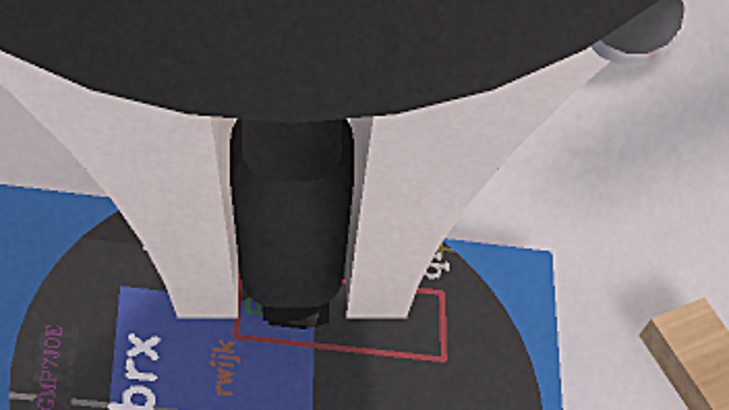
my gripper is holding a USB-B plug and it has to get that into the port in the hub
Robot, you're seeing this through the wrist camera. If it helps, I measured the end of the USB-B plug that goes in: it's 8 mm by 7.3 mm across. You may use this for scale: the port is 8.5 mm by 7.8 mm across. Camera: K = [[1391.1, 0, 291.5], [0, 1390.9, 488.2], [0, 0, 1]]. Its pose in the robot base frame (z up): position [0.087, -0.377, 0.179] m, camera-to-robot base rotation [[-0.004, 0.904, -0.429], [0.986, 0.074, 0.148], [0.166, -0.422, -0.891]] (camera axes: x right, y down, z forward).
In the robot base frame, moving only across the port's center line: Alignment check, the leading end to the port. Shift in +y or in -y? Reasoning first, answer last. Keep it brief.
Move right ≈ 1.2 mm, along [0.25, 0.97, 0.00]
Move away from the camera ≈ 0.2 mm, along [-0.97, 0.25, 0.00]
y: 1.2 × 0.97 + 0.2 × 0.25 = 1.2 mm
Answer: +y
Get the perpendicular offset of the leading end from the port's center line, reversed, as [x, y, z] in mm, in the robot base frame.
[0.1, 1.2, 0.0]
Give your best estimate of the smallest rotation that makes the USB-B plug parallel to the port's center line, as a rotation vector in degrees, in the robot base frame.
[-9, -14, 0]
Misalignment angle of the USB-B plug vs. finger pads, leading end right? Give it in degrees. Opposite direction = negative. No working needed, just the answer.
0
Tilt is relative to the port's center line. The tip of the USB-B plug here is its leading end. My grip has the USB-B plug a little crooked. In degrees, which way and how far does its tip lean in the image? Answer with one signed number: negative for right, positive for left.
-5°
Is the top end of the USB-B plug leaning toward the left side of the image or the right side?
Left side
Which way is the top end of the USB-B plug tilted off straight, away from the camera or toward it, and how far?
Toward the camera, 16 degrees
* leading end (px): (292, 291)
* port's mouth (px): (299, 300)
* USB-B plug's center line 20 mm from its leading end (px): (292, 233)
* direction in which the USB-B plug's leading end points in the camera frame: [0.00, 0.19, 0.98]
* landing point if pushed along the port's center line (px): (289, 298)
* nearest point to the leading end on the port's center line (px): (301, 293)
